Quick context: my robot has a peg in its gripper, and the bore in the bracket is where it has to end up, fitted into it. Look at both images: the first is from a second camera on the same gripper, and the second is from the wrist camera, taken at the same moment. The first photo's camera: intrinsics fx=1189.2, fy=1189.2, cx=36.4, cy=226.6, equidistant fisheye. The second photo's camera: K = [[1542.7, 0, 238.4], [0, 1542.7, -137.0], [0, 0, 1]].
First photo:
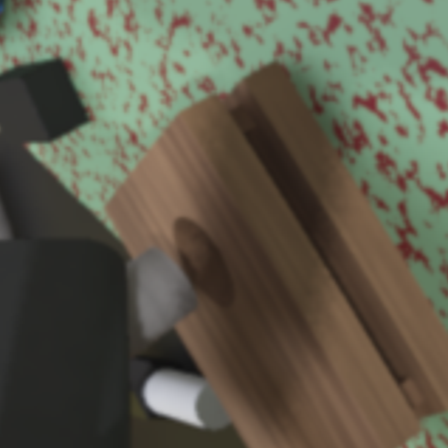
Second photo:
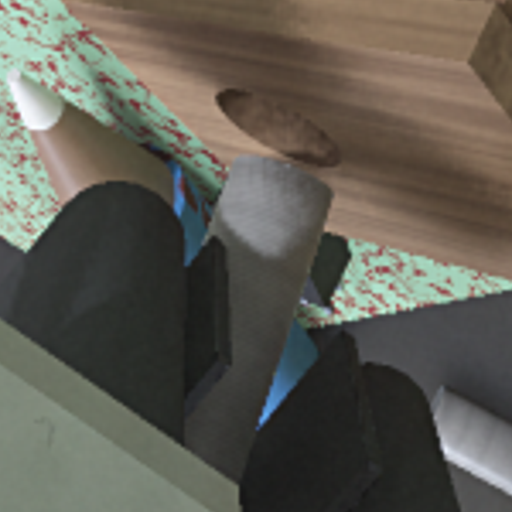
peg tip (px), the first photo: (173, 277)
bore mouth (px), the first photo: (203, 262)
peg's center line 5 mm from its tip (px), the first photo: (141, 302)
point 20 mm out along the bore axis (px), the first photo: (61, 346)
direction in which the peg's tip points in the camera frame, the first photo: [0.80, -0.57, 0.20]
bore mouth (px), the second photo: (278, 128)
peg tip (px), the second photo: (283, 179)
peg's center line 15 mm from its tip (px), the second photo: (225, 345)
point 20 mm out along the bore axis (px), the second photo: (167, 339)
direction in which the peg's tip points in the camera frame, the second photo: [0.33, -0.82, 0.46]
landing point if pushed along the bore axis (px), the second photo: (297, 152)
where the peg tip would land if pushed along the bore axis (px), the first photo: (191, 266)
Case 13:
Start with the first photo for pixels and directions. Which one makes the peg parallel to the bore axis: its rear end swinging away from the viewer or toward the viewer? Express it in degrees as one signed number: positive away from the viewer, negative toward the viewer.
-4.7
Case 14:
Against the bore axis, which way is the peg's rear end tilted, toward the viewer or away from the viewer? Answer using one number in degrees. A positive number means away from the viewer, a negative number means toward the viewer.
4.7
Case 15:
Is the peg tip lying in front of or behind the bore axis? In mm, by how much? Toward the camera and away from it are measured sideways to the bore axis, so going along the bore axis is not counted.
4.0 mm behind
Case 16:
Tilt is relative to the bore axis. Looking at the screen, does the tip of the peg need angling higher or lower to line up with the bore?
Lower
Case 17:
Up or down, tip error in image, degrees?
Up 6.2°
